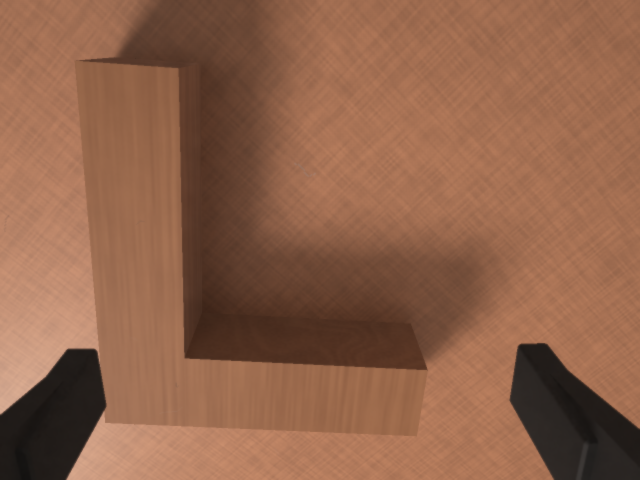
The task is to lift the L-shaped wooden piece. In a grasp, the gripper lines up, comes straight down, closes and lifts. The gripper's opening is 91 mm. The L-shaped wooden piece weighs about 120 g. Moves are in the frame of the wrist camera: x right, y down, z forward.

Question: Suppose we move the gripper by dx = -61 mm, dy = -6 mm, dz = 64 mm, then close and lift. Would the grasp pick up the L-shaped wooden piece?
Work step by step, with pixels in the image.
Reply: Open fingertips: (0, 312) and (267, 309)
Their height above the table: 28 mm
Way in: clear.
The fingers overlap it by 5 mm from their tips.
Width at the pads: 29 mm
Once gripped, the pads press on it head-on.
Weight: about 120 g
Center of mass: (217, 301), 23 mm horizontally from the middle of where it's gripped
The pads can hold that.
Answer: Yes

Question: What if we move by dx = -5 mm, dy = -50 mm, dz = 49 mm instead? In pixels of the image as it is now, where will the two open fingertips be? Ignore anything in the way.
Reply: (152, 176) and (442, 175)

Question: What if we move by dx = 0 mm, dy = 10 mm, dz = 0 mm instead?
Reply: (103, 424) and (512, 418)

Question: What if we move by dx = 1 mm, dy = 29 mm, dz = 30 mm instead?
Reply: (150, 453) and (476, 448)

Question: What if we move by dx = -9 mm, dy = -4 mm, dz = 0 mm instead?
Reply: (62, 358) and (472, 354)

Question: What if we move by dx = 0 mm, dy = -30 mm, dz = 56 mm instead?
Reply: (173, 242) and (451, 240)

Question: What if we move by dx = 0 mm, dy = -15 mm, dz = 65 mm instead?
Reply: (180, 285) and (444, 283)

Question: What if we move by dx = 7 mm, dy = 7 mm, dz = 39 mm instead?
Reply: (179, 367) and (486, 364)
